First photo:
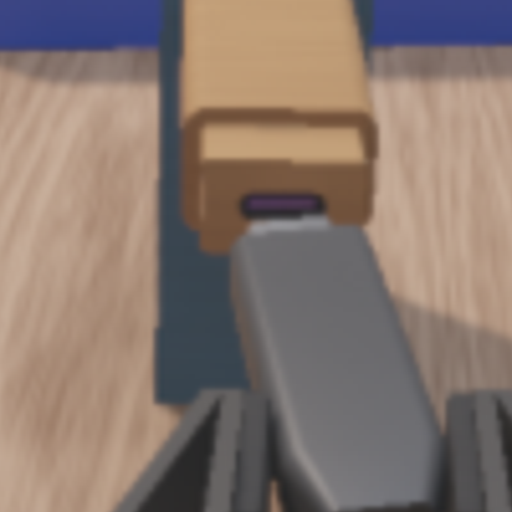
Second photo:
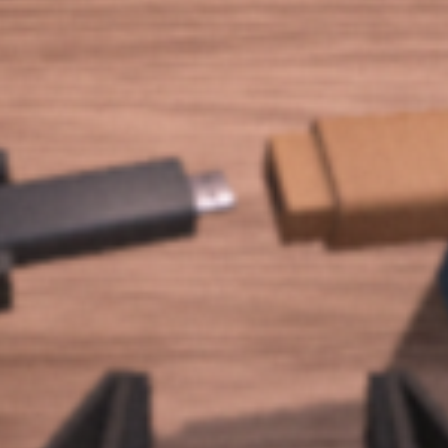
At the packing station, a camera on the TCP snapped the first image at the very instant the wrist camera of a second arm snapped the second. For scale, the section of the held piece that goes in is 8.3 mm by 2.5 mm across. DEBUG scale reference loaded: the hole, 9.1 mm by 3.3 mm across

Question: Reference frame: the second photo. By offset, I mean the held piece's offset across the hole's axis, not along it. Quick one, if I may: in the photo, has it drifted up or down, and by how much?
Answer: Up, 0.8 mm
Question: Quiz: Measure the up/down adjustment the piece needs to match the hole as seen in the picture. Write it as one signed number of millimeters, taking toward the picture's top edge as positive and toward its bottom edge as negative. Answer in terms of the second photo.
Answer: -0.8 mm
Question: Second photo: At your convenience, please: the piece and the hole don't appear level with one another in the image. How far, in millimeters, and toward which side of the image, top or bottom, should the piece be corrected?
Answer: Toward the bottom, 0.8 mm
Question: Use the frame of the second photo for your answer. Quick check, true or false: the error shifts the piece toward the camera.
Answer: True
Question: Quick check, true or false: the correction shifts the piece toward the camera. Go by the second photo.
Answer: False
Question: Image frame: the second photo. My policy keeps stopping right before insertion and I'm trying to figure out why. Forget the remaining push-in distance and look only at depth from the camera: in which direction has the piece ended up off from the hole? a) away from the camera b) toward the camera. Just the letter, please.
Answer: b
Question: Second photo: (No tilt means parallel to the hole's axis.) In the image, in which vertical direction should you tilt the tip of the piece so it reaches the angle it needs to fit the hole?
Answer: Down
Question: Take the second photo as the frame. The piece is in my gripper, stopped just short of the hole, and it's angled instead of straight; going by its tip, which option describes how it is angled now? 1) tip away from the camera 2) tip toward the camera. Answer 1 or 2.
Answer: 1
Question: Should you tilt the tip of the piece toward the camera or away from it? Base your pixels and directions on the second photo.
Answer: toward
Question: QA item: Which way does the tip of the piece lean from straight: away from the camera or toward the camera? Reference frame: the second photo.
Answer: The tip leans 3° away from the camera.
